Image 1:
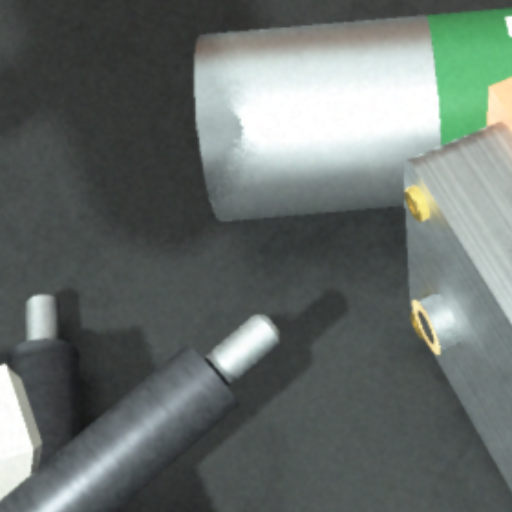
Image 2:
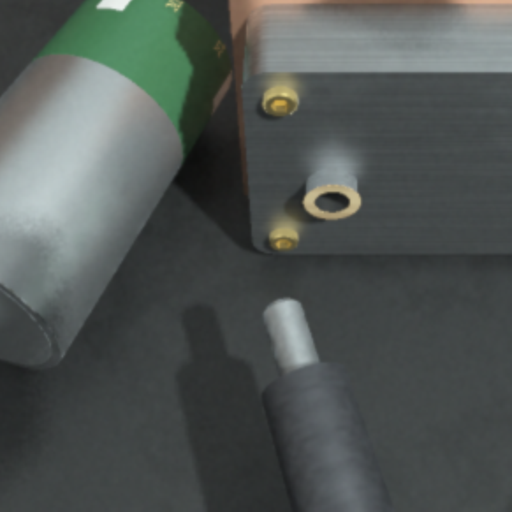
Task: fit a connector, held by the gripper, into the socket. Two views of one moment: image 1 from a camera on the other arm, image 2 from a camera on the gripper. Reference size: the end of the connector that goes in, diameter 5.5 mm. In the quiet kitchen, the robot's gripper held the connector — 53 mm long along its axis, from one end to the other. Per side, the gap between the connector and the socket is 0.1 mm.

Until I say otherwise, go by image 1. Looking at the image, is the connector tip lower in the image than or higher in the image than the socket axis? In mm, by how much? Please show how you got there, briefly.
Tip at (271, 324), socket at (426, 327)
Gap along the axis ≈ 21.1 mm
Pushed straight in, it lands at (402, 267)
Its miss has a component of 63.9 px up in the image
Scale that way ≈ 6.7 px/mm
Offset = 63.9 / 6.7 = 9.5 mm
Answer: 9.5 mm higher

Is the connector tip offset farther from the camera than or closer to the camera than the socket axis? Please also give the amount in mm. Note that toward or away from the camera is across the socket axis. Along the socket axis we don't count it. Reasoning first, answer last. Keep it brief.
Image 1: tip at (271, 324), socket at (426, 327)
Image 2: tip at (280, 305), socket at (332, 202)
Let g be the gap along the axis, d the offset away from image 1's camera, and s the offset downward in image 1
s ≈ -9.5 mm
In image 1 it looks 20.3 mm out along the axis: 0.98 g + 0.2 d + 0.01 s = 20.3
In image 2 it looks -7.5 mm across the axis (right is positive): -0.49 d + 0.87 s = -7.5
Solving: g = 21.1 mm, d = -1.6 mm
Answer: 1.6 mm closer

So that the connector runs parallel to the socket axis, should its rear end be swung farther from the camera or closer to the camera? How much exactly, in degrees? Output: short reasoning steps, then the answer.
If it were straight, the connector would be seen about 86° from end-on
It's seen about 81° from end-on
Its rear end leans 86 - 81 = 5° closer to the camera, so its tip points farther from the camera
Answer: 5° farther

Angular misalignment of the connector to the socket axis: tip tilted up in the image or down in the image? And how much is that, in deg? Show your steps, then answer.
Tip at (271, 324)
30 mm back along its center line: (105, 466)
If it were straight, that would be at (72, 411)
The difference has a component of 63.2 px down in the image
At about 7.25 px/mm, that's 63.2 / 7.25 = 8.7 mm
Its rear end leans asin(8.7 / 30) = 17° that way, so its tip points up in the image
Answer: 17° up
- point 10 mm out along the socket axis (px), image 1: (365, 354)
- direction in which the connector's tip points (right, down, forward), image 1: [0.73, -0.63, 0.27]
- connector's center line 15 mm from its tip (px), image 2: (313, 415)
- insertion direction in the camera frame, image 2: [0.00, -0.69, 0.73]
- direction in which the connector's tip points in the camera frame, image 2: [-0.29, -0.70, 0.65]
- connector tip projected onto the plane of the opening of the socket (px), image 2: (282, 180)
